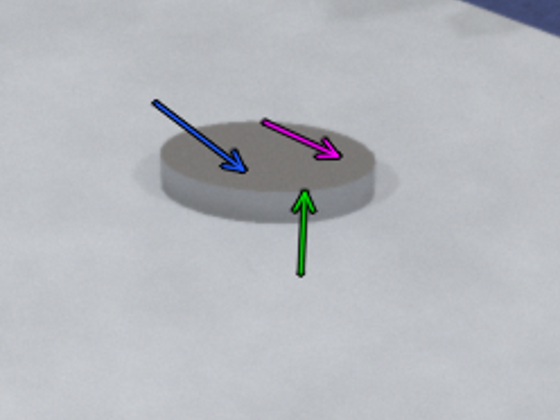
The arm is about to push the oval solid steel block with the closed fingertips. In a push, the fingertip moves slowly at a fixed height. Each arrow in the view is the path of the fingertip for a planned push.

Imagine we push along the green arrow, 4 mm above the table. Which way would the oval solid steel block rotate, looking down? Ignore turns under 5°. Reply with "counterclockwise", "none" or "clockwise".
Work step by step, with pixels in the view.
The push goes from [300, 273] to [304, 192].
In the view, it goes mostly up.
The center of mass is at [267, 171]. Projected to the push's height, it's at [267, 176].
The push's line passes right of the center of mass.
Pushing up, right of the center of mass, turns it counterclockwise.
Answer: counterclockwise
